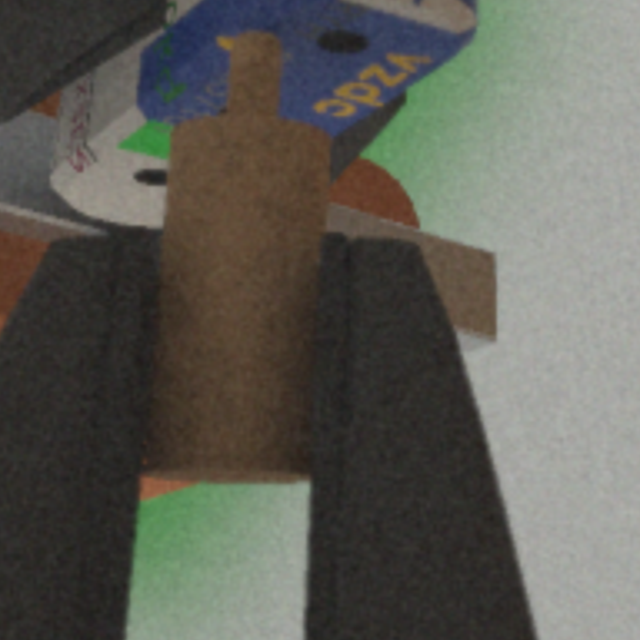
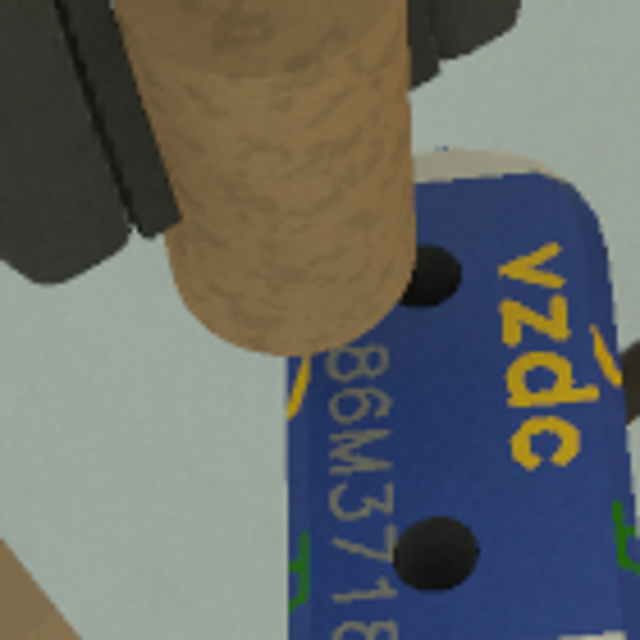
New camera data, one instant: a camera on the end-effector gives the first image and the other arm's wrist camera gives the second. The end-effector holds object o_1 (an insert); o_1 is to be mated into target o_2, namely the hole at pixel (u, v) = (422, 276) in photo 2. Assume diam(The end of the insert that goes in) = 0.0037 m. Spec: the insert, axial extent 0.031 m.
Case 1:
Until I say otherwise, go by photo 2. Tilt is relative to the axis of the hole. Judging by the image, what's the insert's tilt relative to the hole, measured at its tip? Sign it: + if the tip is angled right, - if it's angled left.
-3°

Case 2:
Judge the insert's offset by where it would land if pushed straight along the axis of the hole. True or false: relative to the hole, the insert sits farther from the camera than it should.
False

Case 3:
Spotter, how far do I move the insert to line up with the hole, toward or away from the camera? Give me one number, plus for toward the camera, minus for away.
-1.4 mm

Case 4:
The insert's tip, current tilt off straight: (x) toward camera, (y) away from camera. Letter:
y

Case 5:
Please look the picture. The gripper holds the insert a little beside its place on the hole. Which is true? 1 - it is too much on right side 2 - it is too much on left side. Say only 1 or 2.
2

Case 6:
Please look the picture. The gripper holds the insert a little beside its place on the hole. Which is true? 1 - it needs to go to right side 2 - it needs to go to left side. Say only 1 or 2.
1

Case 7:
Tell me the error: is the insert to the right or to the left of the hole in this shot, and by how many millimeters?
To the left, 6.1 millimeters
